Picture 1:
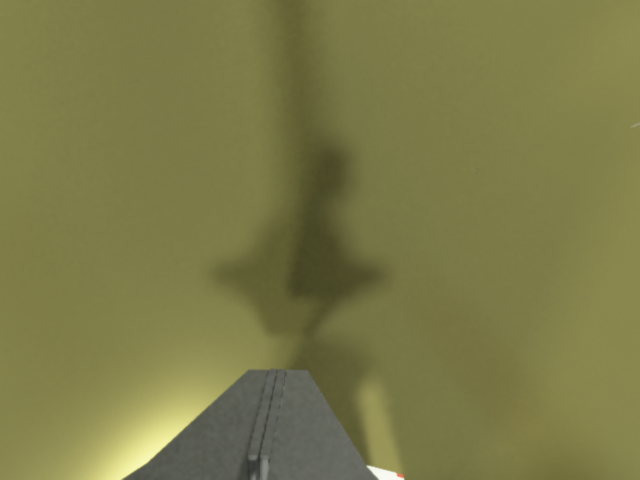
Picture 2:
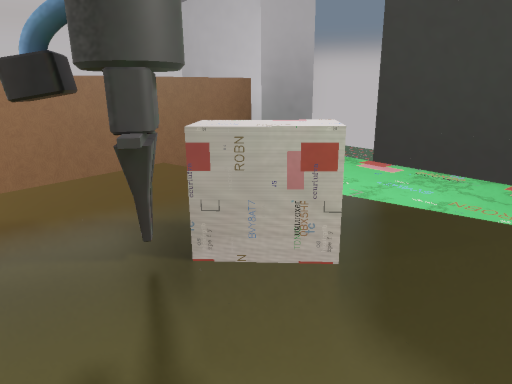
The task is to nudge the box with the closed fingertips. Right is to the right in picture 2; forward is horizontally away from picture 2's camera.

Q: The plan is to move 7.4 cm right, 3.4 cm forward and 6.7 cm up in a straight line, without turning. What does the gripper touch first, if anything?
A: The box
